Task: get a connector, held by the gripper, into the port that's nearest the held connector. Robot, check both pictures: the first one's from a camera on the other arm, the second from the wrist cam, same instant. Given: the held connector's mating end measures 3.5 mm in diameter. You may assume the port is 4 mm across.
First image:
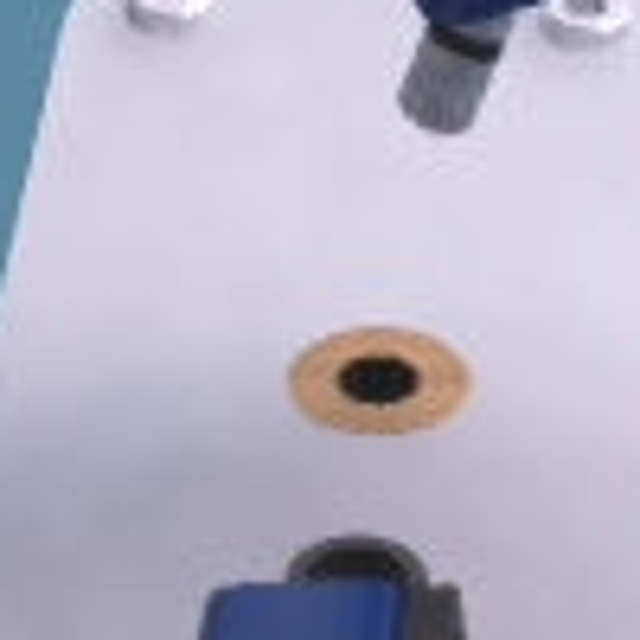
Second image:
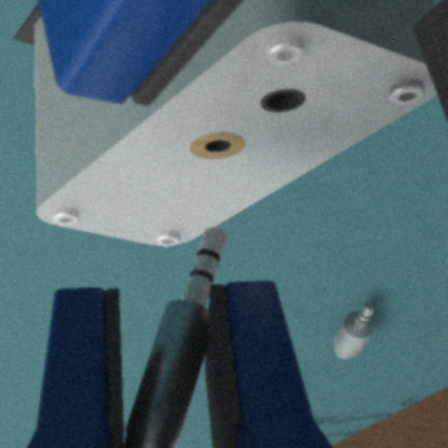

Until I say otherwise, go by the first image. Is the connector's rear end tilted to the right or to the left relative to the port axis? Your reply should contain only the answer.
right
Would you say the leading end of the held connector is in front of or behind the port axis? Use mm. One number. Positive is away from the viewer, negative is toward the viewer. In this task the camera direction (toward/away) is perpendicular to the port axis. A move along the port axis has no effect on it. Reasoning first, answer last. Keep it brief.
The first image: tip at (430,120), port at (378,380)
The second image: tip at (216,231), port at (217,146)
Let g be the gap along the axis, d the offset away from the first image's camera, and s the offset to the right in the first image
s ≈ 2.5 mm
In the first image it looks 11.4 mm out along the axis: 0.81 g + 0.58 d = 11.4
In the second image it looks -1.0 mm across the axis (right is positive): -0.58 d - 0.82 s = -1.0
Solving: g = 15.4 mm, d = -1.8 mm
Final answer: -1.8
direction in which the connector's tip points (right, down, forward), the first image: [-0.37, 0.72, 0.58]
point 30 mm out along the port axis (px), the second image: (229,331)
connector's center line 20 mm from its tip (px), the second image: (178,350)
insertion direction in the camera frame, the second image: [-0.02, -0.96, 0.26]
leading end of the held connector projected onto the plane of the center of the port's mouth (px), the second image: (210,137)
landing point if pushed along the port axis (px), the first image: (432,403)
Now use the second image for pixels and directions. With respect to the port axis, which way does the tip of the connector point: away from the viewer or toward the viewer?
away
